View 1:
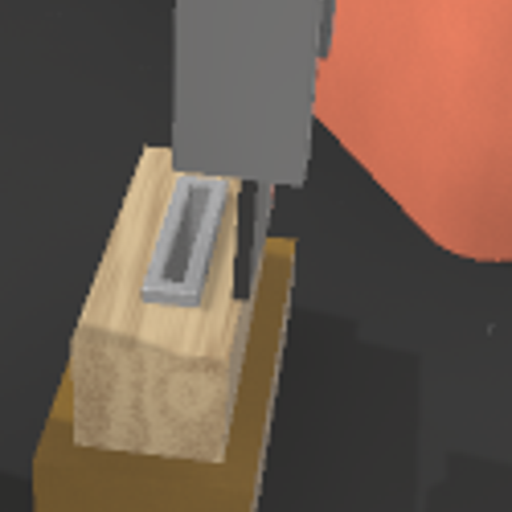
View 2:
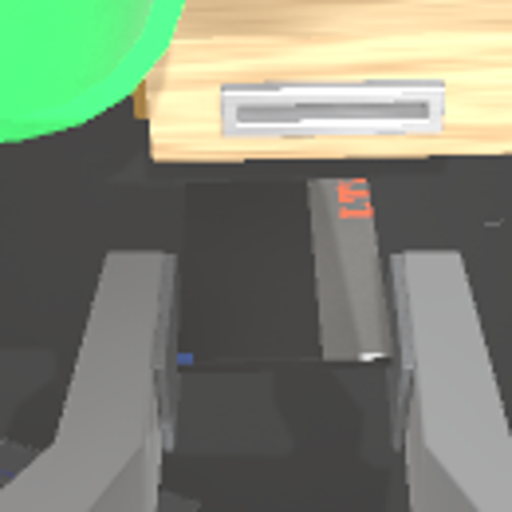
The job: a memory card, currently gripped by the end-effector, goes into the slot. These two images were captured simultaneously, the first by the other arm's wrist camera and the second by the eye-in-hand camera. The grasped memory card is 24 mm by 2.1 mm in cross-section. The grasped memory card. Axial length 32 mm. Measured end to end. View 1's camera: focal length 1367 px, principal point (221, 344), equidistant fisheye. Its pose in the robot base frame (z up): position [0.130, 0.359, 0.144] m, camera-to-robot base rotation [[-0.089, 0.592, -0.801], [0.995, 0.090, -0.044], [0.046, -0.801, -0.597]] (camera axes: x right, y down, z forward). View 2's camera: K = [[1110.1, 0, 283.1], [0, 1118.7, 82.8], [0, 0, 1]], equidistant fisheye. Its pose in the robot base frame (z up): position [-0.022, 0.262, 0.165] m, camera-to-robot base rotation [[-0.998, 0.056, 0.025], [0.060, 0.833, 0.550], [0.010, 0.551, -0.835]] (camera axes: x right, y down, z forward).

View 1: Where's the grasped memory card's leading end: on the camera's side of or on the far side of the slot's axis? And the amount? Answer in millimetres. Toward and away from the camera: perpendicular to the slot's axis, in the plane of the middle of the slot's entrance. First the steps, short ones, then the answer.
View 1: leading end at (253, 251), slot at (188, 229)
View 2: leading end at (276, 185), slot at (333, 114)
Let g be the gap along the axis, d the offset away from view 1's camera, and s the offset to the right in view 1
s ≈ 8.6 mm
In view 1 it looks -2.4 mm out along the axis: 0.85 g + 0.53 d - 0.01 s = -2.4
In view 2 it looks -8.3 mm across the axis (right is positive): 1.0 d + 0.03 s = -8.3
Solving: g = 2.6 mm, d = -8.6 mm
Final answer: 8.6 mm to the camera's side

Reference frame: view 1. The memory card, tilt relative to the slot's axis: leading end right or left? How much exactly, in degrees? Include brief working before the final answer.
Leading end at (253, 251)
10 mm back along its center line: (258, 181)
If it were straight, that would be at (257, 182)
The difference has a component of 0.2 px right
At about 8.11 px/mm, that's 0.2 / 8.11 = 0.0 mm
Its rear end leans asin(0.0 / 10) = 0° that way
Final answer: 0 degrees

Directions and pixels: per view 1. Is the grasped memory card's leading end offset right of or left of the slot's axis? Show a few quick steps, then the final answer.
Leading end at (253, 251), slot at (188, 229)
Gap along the axis ≈ 2.7 mm
Pushed straight in, it lands at (251, 268)
Its miss has a component of 65.8 px right
Scale that way ≈ 7.65 px/mm
Offset = 65.8 / 7.65 = 8.6 mm
Final answer: right
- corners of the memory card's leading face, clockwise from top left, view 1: (256, 204), (272, 206), (248, 302), (231, 300)
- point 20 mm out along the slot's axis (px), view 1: (193, 95)
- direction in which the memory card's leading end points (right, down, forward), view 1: [-0.05, 0.82, 0.58]
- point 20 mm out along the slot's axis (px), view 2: (341, 214)
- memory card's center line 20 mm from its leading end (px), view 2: (281, 291)
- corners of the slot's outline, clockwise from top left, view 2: (238, 107), (428, 103), (426, 121), (239, 124)
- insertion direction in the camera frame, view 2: [-0.01, -0.55, 0.83]
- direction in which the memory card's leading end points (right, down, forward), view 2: [-0.04, -0.55, 0.83]
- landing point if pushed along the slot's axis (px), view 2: (276, 173)

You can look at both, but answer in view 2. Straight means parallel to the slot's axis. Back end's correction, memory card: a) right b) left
b

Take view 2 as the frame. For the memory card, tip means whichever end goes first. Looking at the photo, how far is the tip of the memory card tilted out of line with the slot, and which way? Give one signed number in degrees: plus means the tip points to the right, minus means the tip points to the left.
-2°

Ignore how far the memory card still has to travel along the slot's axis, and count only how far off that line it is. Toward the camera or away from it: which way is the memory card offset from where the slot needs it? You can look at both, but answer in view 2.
Away

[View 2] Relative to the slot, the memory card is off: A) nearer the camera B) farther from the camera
B
